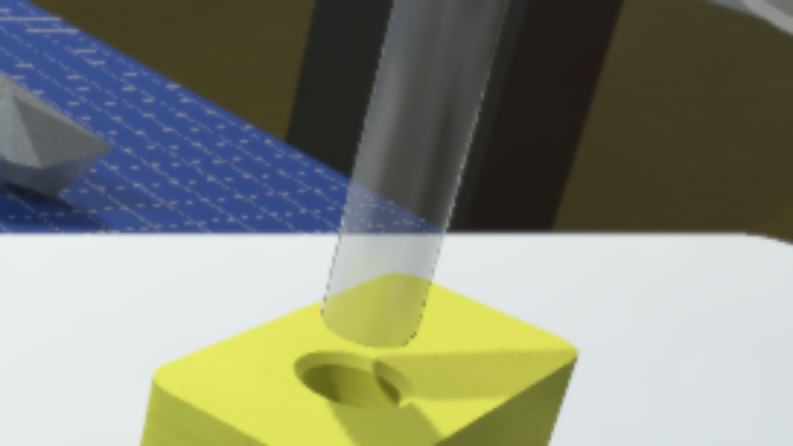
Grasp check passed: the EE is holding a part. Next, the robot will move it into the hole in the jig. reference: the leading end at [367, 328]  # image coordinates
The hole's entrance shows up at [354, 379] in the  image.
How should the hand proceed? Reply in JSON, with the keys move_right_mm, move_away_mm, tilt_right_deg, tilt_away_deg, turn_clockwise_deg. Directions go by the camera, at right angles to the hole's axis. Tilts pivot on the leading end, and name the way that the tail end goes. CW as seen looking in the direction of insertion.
{"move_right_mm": 0.0, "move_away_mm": 0.0, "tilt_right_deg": 0, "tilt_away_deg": 0, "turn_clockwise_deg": 0}
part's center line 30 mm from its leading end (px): [433, 70]
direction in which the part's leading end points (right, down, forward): [-0.16, 0.88, 0.45]
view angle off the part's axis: 67°
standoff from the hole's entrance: 7 mm
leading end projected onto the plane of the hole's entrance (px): [354, 379]
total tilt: 0°
